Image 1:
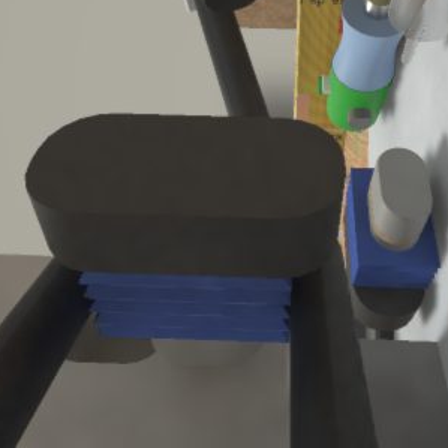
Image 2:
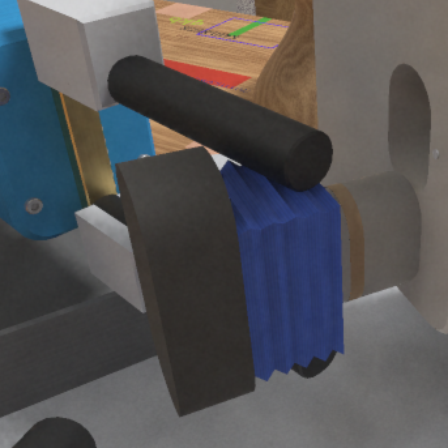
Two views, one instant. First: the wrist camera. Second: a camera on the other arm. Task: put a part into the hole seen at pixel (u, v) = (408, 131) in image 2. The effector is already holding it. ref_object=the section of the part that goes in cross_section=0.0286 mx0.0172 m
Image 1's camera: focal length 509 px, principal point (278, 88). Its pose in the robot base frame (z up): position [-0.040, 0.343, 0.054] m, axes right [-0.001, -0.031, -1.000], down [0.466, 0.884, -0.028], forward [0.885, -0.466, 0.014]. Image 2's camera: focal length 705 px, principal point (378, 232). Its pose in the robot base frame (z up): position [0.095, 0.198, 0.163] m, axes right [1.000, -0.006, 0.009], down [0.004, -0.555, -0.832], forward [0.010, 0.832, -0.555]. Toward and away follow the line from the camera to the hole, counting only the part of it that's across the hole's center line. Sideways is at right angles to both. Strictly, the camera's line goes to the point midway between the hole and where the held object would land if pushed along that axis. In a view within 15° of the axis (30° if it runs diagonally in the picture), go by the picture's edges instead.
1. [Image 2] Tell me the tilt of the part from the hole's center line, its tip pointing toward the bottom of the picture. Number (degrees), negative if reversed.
0
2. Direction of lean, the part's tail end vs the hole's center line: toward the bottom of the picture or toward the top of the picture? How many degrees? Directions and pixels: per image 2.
0°
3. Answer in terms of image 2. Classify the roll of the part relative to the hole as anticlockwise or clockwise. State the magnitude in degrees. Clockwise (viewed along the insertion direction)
0°
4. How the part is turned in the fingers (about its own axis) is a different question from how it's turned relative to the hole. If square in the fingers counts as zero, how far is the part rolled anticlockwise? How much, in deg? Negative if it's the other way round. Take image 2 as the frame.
0
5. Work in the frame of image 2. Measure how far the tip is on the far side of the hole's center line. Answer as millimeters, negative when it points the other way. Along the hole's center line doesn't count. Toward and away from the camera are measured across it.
14
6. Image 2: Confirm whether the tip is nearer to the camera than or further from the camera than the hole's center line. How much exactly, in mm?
further, 14 mm
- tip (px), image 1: (209, 332)
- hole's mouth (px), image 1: (111, 327)
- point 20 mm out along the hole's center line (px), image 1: (97, 279)
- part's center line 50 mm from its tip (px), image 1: (193, 194)
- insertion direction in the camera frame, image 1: [-0.02, 0.82, 0.57]
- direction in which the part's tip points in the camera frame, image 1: [-0.02, 0.82, 0.57]
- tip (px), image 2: (402, 226)
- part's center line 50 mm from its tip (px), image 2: (193, 285)
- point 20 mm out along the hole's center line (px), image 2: (323, 150)
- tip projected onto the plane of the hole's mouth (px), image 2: (403, 226)
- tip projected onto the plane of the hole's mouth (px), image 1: (209, 332)
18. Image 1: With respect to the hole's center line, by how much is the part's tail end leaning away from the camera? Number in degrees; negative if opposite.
0
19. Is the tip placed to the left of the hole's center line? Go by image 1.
no
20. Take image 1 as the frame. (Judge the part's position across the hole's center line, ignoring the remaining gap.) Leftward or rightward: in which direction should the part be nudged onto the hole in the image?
Leftward
